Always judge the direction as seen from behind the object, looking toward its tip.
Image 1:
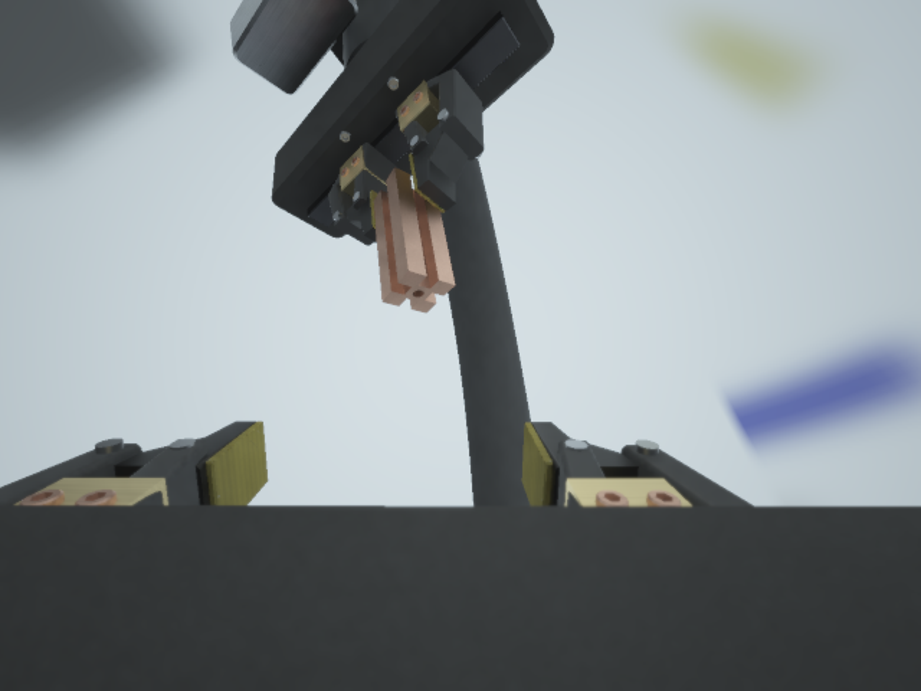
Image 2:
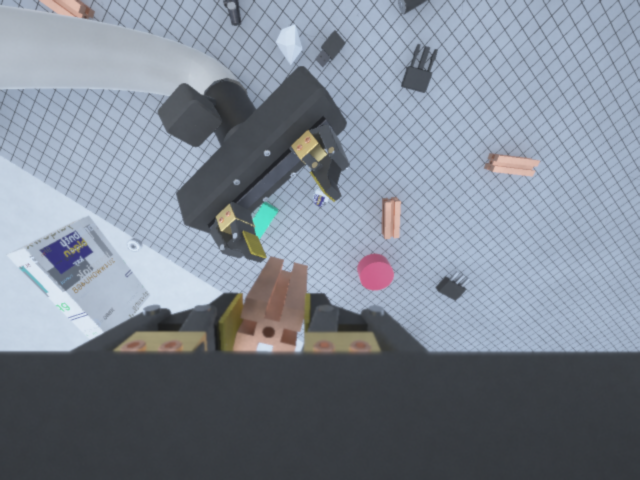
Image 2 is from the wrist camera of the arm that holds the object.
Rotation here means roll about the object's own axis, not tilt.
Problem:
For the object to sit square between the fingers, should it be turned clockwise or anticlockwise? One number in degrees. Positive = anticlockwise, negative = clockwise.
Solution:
14.6
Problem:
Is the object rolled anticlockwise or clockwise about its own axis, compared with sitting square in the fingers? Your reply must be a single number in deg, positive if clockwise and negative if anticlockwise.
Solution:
14.6
